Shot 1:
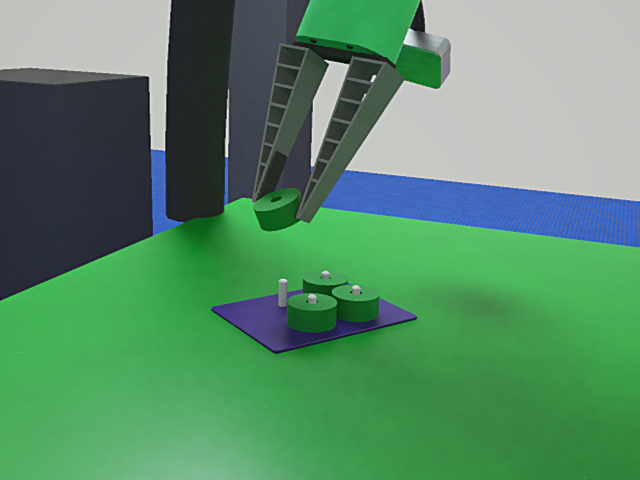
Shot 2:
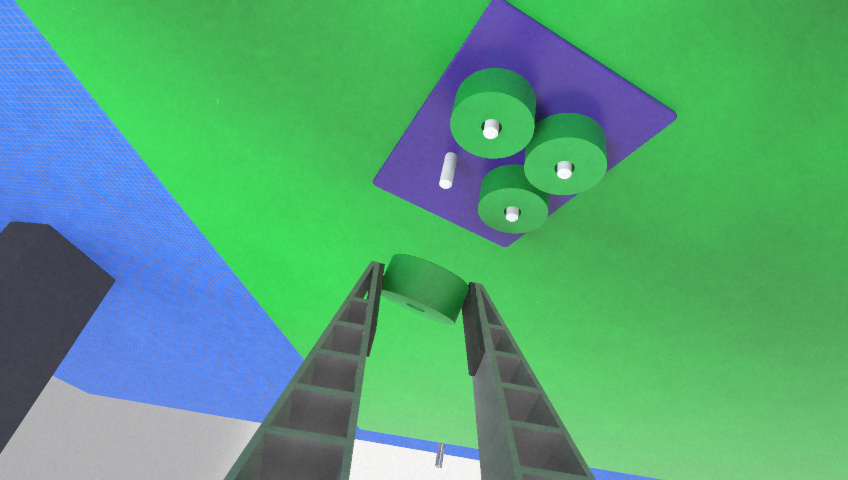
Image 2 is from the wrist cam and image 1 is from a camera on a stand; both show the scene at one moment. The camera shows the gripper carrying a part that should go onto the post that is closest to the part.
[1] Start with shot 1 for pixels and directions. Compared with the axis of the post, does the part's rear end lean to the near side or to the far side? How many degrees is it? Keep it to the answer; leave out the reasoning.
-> 9 deg to the near side

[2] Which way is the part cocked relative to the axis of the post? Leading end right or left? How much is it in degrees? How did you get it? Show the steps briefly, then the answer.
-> Leading end at (283, 219)
10 mm back along its center line: (279, 207)
If it were straight, that would be at (283, 206)
The difference has a component of 4.8 px left
At about 1.39 px/mm, that's 4.8 / 1.39 = 3.5 mm
Its rear end leans asin(3.5 / 10) = 20° that way, so its leading end points right
Final answer: 20 deg right

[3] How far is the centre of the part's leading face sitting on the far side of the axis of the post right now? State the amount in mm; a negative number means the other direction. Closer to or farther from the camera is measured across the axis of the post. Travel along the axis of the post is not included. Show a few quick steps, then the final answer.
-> Shot 1: leading end at (283, 219), post at (283, 279)
Shot 2: leading end at (430, 272), post at (445, 185)
Let g be the gap along the axis, d the offset away from shot 1's camera, and s the offset to the right in shot 1
s ≈ -0.7 mm
In shot 1 it looks 43.7 mm out along the axis: 0.95 g + 0.32 d = 43.7
In shot 2 it looks 37.3 mm out along the axis: 0.74 g - 0.54 d - 0.4 s = 37.3
Solving: g = 47.3 mm, d = -3.8 mm
Final answer: -3.8

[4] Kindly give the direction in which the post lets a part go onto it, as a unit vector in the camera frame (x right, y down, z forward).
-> [-0.04, 0.96, 0.27]

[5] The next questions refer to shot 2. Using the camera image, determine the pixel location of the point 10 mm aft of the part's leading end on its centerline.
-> (421, 293)

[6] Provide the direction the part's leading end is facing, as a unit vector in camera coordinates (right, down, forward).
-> [0.39, -0.88, 0.27]

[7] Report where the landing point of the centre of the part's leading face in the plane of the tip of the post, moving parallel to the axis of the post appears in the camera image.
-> (447, 191)

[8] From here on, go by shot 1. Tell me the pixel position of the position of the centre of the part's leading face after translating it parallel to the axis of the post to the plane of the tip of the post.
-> (282, 281)
